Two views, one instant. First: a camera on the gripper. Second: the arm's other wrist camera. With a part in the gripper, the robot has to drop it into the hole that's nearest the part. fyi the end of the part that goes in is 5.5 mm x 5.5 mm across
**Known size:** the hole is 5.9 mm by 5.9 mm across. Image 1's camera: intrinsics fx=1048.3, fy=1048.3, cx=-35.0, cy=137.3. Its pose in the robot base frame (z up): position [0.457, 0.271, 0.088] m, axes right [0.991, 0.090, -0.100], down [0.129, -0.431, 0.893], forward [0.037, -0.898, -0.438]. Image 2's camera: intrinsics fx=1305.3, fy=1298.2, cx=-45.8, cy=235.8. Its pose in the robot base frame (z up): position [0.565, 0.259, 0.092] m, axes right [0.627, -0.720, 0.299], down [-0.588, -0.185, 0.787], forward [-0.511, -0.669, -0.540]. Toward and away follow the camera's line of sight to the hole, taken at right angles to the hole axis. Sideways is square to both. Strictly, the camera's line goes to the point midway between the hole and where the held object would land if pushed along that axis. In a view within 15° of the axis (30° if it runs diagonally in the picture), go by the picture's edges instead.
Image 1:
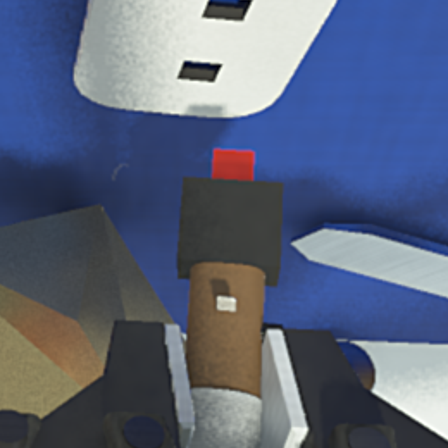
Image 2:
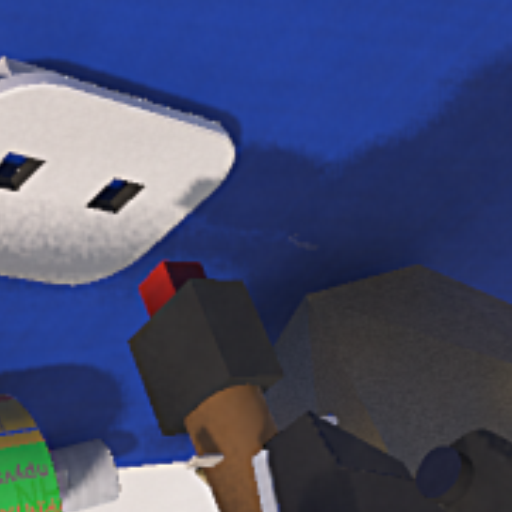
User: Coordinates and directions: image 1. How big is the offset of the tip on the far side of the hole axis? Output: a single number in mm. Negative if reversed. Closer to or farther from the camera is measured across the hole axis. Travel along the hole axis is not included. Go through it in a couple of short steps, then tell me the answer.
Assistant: Image 1: tip at (233, 158), hole at (199, 71)
Image 2: tip at (168, 273), hole at (115, 196)
Let g be the gap along the axis, d the offset away from image 1's camera, and s the offset to the right in image 1
s ≈ 4.8 mm
In image 1 it looks 12.4 mm out along the axis: 0.86 g + 0.5 d - 0.01 s = 12.4
In image 2 it looks 1.7 mm across the axis (right is positive): 0.72 d + 0.69 s = 1.7
Solving: g = 15.8 mm, d = -2.2 mm
Answer: -2.2

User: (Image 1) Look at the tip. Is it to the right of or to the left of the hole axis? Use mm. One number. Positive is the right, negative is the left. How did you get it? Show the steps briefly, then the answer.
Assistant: Tip at (233, 158), hole at (199, 71)
Gap along the axis ≈ 15.8 mm
Pushed straight in, it lands at (232, 63)
Its miss has a component of 32.8 px to the right
Scale that way ≈ 6.83 px/mm
Offset = 32.8 / 6.83 = 4.8 mm
Answer: 4.8

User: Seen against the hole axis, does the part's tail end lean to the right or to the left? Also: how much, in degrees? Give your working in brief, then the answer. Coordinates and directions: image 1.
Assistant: Tip at (233, 158)
30 mm back along its center line: (222, 364)
If it were straight, that would be at (236, 367)
The difference has a component of 13.5 px to the left
At about 7.95 px/mm, that's 13.5 / 7.95 = 1.7 mm
Its tail end leans asin(1.7 / 30) = 3° that way, so its tip points to the right
Answer: left, 3 deg

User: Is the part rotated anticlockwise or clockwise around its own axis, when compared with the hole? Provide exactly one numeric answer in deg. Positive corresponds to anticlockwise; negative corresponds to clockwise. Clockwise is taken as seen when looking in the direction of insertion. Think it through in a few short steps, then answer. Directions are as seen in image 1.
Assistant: Across its tip, its midline runs from (213, 157) to (253, 159)
Matched to the hole, that would run from (214, 155) to (252, 161)
So it's rolled about 12° anticlockwise
Answer: 12

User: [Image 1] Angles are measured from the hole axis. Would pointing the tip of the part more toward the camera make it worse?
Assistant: No

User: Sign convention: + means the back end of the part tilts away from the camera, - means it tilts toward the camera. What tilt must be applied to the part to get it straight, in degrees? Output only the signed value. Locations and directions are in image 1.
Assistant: +2

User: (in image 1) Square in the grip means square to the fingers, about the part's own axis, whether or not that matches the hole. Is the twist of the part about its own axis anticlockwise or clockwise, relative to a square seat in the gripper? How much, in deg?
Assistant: anticlockwise, 12 deg
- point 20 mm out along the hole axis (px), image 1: (199, 192)
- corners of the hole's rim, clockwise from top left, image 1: (183, 59), (223, 63), (214, 82), (176, 79)
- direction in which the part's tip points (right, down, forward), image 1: [0.16, -0.88, 0.45]
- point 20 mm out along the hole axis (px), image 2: (177, 326)
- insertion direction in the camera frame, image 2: [-0.30, -0.79, 0.54]
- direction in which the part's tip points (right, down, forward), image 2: [-0.25, -0.82, 0.51]
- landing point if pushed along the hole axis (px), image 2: (118, 170)

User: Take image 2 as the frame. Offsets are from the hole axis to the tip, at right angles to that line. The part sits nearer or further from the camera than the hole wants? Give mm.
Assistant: Nearer, 5.0 mm.

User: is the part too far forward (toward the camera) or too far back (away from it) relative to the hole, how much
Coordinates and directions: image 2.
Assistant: too far forward, 5.0 mm
